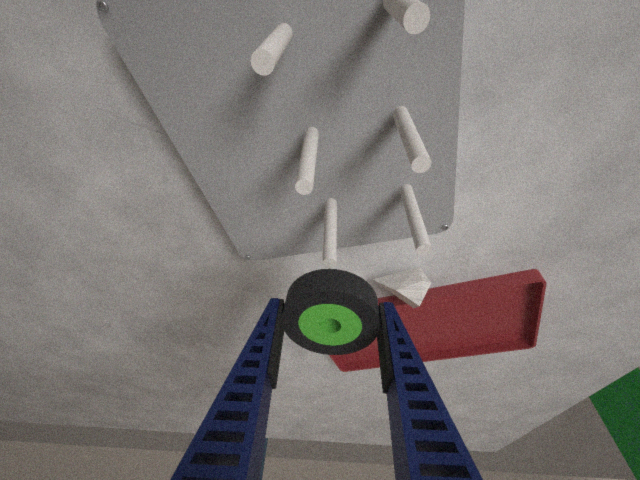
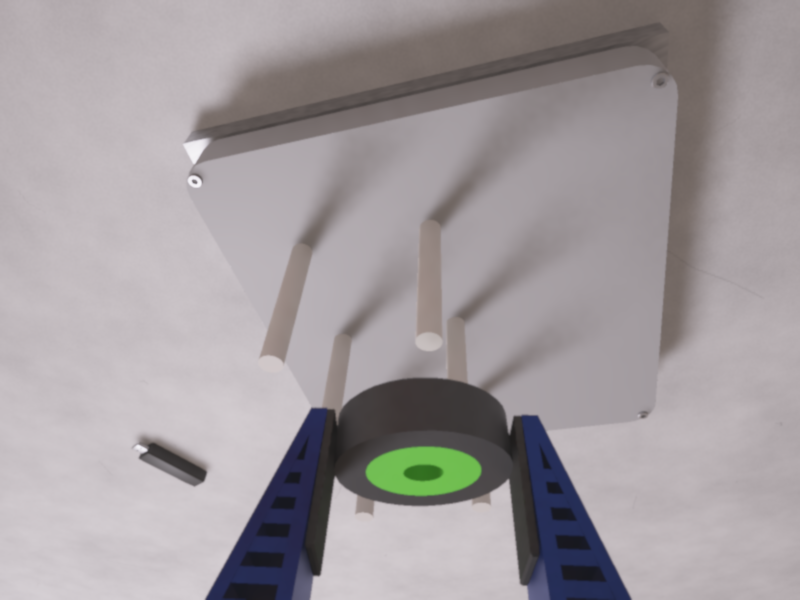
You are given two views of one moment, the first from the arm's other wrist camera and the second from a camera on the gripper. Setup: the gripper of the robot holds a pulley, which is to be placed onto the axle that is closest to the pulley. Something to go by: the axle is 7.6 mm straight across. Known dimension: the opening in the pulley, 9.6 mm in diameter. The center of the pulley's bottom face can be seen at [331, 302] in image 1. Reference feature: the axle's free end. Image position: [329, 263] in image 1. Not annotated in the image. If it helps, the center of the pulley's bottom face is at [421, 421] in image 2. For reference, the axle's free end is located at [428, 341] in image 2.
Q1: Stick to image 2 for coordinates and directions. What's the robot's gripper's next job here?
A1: Tilt the pulley's rear end 3° left and 7° toward the camera, pivoting on its leading end. Move the pulley 1.6 mm right and 1.6 mm toward the camera. Then push it straight on.
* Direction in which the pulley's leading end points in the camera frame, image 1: [0.09, -0.58, 0.81]
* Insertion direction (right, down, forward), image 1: [0.04, -0.67, 0.74]
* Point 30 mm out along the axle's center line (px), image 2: [428, 432]
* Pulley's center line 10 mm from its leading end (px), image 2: [423, 458]
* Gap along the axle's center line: 25.7 mm
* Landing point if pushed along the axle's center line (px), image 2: [423, 345]
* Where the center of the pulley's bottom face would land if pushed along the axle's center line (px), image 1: [332, 261]
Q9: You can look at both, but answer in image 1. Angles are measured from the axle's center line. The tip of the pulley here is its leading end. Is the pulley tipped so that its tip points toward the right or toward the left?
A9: Its tip points toward the right.
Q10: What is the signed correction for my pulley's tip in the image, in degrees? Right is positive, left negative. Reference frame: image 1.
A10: -3°
